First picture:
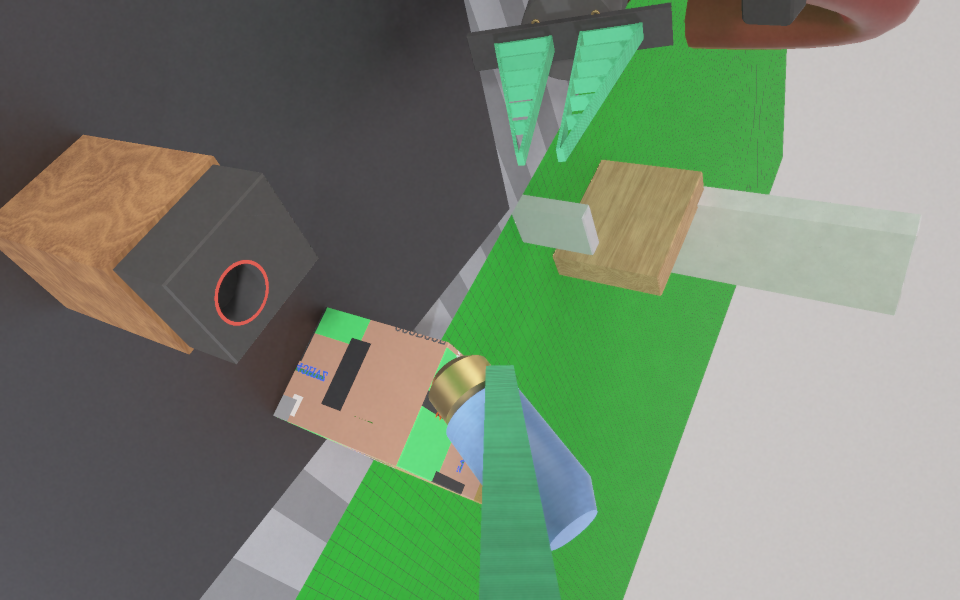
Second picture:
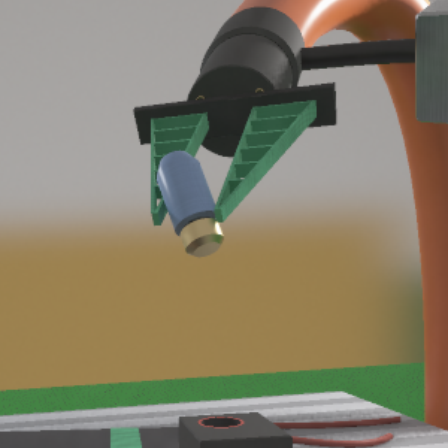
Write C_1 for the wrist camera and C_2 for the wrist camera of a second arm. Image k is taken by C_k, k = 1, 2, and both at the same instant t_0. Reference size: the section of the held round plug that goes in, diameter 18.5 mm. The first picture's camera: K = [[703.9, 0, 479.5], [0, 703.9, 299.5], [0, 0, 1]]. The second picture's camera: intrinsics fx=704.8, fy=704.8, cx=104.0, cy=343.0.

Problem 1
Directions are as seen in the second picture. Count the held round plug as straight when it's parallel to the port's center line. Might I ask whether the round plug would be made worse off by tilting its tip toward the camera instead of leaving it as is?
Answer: Yes
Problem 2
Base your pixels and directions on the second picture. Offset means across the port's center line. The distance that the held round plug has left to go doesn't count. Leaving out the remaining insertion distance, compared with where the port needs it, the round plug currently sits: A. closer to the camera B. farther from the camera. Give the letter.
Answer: B
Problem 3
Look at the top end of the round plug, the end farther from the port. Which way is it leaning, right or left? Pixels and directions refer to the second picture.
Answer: Left
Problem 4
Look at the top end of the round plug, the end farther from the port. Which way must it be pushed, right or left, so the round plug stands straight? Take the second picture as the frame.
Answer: Right
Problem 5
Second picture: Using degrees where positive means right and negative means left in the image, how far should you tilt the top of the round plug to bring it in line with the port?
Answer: 17.1°
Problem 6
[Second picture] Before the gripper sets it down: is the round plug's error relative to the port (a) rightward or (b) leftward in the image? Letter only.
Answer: b
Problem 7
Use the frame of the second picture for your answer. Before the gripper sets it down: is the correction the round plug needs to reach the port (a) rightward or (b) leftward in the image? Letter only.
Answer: a
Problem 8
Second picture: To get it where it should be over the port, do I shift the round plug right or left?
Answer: right
